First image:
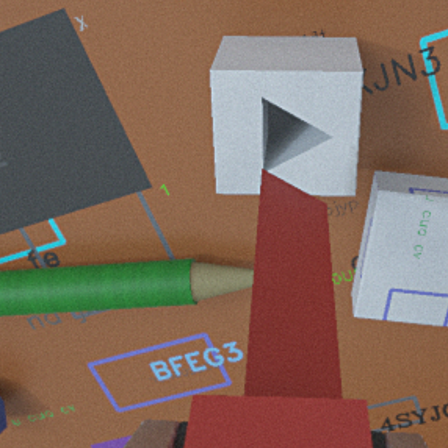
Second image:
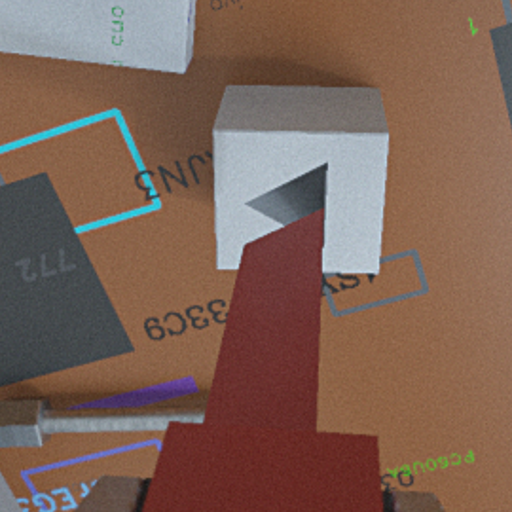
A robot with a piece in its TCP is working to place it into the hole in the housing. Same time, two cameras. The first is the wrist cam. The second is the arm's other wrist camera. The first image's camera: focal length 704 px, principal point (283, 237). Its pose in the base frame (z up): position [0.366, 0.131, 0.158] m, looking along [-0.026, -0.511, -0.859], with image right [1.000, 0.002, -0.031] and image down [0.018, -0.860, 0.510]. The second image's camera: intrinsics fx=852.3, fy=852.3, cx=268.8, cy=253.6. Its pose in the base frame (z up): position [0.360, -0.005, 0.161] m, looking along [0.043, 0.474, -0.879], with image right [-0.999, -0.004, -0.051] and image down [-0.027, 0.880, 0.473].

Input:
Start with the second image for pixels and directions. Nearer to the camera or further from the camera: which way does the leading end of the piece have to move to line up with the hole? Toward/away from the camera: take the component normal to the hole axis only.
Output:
Further

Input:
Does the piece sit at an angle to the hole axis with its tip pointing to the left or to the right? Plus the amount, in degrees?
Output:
Right, 1°

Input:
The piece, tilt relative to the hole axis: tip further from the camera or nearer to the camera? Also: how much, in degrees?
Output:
Further, 2°

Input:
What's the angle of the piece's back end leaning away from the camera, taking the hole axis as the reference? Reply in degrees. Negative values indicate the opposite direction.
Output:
-2
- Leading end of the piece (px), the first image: (283, 202)
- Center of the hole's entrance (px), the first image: (286, 136)
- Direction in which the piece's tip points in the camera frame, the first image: [0.01, -0.55, 0.84]
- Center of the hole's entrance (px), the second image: (298, 205)
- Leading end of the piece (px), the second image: (295, 247)
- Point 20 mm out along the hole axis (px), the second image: (296, 252)
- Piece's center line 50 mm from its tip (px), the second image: (277, 426)
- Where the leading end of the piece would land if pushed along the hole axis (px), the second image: (298, 187)
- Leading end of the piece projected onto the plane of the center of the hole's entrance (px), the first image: (286, 151)
